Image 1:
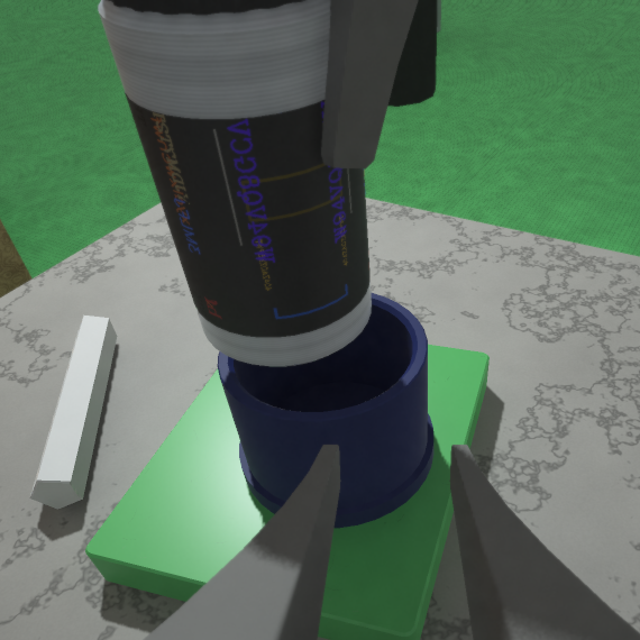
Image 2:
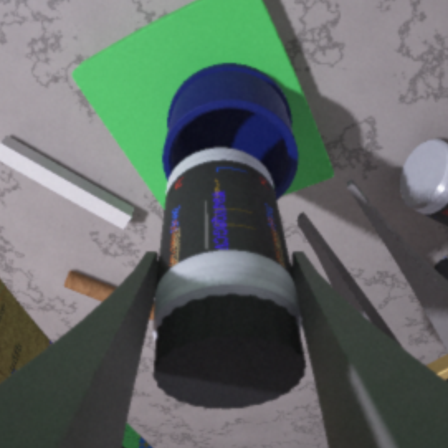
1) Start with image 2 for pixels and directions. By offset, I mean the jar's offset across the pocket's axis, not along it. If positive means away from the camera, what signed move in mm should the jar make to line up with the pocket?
-6 mm

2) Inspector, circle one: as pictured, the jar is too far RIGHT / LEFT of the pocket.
Left

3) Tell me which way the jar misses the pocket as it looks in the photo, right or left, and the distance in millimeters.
Left, 4 millimeters

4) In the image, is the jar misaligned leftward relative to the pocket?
Yes

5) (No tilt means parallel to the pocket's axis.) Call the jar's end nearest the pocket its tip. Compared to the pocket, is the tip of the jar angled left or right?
Left.

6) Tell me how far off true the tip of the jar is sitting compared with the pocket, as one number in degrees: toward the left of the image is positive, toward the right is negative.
2°

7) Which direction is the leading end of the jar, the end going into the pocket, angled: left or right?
left
